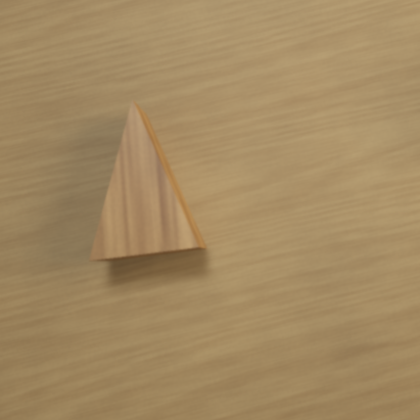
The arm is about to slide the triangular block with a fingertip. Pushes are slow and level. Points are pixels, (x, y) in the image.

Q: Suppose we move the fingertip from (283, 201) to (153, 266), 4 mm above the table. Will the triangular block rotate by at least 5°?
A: Yes

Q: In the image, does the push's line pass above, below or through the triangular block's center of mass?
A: Below it

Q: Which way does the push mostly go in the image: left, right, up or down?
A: left
